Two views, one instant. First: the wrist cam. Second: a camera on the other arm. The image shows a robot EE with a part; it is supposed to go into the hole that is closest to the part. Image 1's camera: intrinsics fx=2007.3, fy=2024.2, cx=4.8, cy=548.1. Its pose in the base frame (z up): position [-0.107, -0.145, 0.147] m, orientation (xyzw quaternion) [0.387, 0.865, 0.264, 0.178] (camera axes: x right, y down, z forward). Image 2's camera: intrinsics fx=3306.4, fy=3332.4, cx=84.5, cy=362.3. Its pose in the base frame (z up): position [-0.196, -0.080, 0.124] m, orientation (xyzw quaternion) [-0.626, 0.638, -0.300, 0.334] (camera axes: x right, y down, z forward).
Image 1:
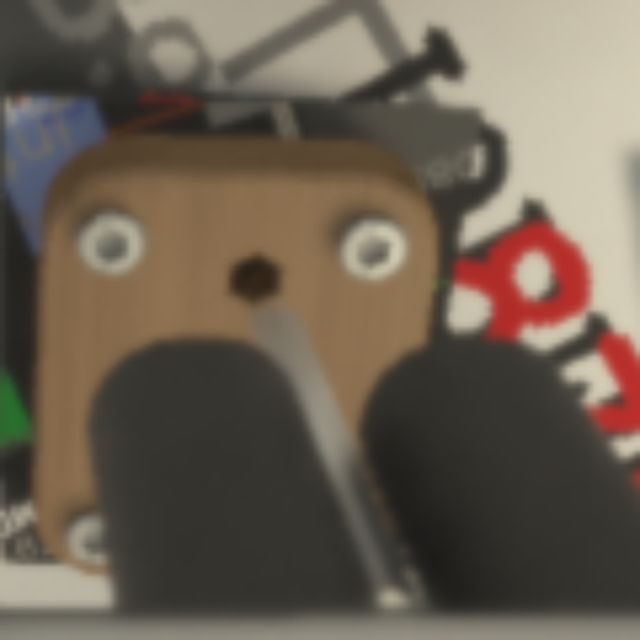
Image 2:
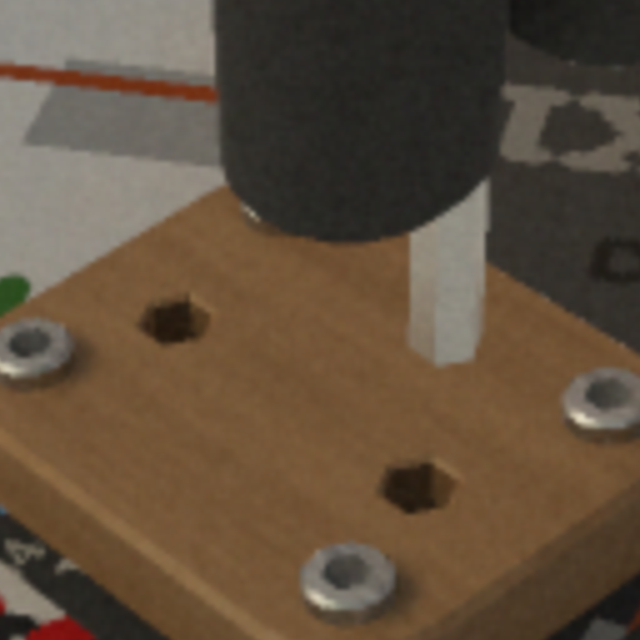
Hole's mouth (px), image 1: (254,280)
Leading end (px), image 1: (273,327)
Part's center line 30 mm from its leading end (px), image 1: (349,521)
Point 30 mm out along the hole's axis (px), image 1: (291,506)
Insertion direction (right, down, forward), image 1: [0.02, -0.60, 0.80]
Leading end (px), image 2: (445,342)
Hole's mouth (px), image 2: (419,484)
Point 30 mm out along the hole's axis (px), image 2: (389,38)
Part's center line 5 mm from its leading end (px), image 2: (447,276)
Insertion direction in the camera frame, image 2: [0.12, 0.76, 0.64]
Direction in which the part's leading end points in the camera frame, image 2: [0.06, 0.67, 0.74]
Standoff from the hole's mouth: 12.0 mm
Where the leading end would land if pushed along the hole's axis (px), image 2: (455,510)
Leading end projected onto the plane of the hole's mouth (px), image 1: (259,246)

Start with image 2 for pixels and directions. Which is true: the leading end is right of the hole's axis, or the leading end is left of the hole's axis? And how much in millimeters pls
Right, 1.9 mm

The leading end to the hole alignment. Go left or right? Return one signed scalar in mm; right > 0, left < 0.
-1.9

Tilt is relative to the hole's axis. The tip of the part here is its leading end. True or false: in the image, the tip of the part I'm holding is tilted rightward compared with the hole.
False

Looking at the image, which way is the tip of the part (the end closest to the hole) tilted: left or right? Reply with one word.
left

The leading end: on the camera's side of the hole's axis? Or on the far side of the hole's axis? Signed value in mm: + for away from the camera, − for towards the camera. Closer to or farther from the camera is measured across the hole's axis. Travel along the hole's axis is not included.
-2.3

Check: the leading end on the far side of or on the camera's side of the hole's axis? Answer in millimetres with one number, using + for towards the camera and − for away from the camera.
2.3

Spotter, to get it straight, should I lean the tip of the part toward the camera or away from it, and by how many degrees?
Toward the camera, 8.2°

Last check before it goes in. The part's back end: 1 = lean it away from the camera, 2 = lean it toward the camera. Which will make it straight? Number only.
1

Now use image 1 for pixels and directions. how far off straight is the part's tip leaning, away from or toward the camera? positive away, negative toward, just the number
+7.5°

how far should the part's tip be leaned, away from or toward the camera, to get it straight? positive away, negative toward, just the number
-7.5°
